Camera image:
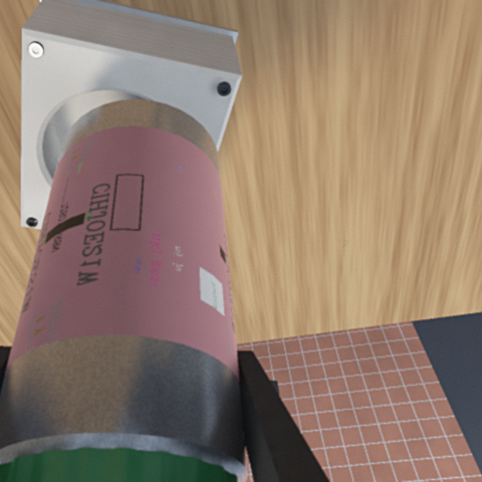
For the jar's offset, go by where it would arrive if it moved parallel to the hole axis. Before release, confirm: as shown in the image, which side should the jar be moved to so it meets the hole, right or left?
Left

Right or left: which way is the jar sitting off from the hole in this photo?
right

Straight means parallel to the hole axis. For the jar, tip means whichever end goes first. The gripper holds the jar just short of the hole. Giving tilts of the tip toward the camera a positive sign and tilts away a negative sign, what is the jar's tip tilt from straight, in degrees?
+7°

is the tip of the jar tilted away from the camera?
no

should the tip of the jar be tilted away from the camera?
yes

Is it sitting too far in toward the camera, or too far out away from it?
Too far in toward the camera

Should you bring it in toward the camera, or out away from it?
Out away from it

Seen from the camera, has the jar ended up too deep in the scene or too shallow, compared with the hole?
Too shallow
